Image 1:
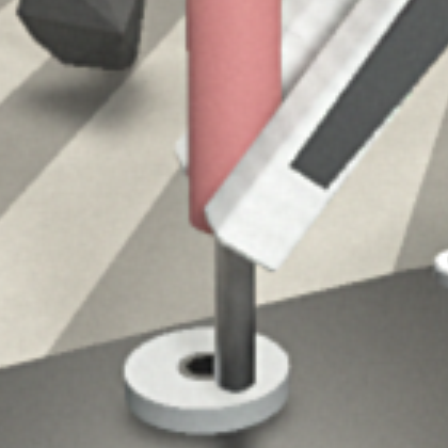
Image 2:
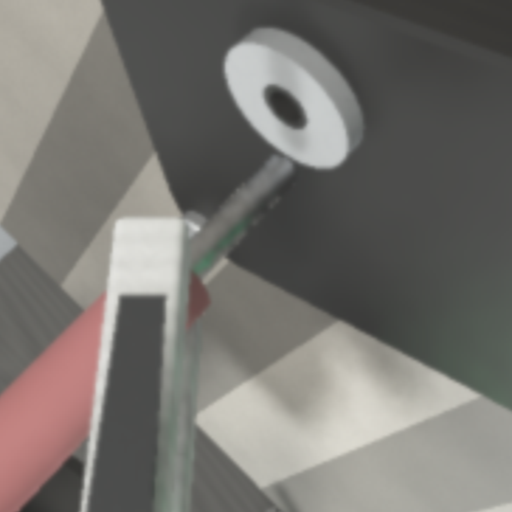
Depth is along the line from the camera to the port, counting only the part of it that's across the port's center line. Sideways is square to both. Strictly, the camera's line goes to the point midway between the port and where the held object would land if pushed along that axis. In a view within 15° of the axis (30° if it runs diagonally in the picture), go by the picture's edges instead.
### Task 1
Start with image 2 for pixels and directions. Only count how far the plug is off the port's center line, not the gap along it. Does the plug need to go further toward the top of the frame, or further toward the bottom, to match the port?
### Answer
Further toward the top
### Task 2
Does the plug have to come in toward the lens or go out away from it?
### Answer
in
